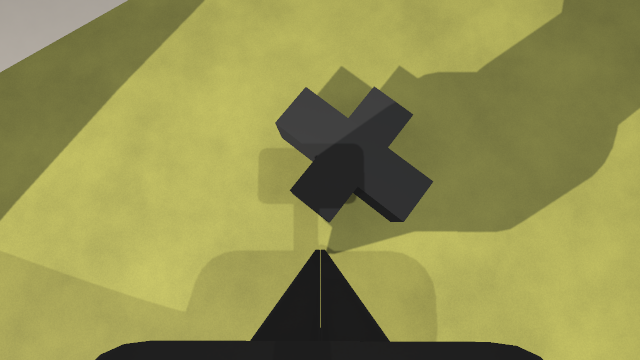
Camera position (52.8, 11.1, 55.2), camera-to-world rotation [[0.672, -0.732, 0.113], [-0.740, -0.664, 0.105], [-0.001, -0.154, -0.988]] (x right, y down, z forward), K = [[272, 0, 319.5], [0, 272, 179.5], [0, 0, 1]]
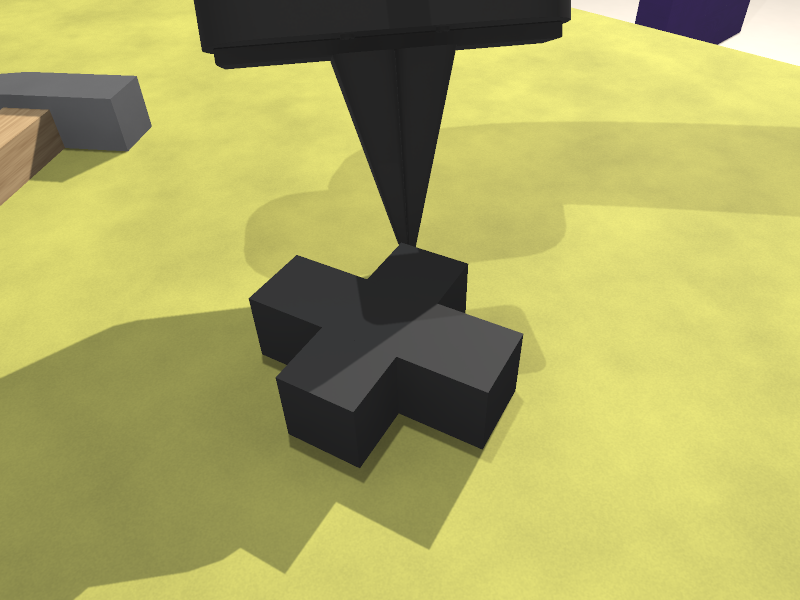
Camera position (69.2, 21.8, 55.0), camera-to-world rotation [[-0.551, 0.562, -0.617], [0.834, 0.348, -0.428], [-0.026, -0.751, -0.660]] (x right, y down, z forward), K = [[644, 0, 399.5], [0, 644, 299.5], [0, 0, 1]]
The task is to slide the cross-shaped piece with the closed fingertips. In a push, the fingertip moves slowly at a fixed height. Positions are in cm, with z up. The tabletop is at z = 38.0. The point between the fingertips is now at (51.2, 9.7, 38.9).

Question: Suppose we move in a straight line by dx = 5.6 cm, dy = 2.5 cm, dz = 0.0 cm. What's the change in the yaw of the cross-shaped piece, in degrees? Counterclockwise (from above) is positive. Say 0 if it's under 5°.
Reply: 0

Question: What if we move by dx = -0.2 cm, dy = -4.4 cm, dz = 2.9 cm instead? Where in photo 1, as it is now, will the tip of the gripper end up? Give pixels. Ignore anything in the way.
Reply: (388, 335)

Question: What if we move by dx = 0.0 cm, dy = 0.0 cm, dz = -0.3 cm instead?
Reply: (320, 257)

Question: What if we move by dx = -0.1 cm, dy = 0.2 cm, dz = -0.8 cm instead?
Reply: (317, 255)

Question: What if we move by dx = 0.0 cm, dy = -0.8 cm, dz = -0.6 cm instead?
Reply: (330, 266)
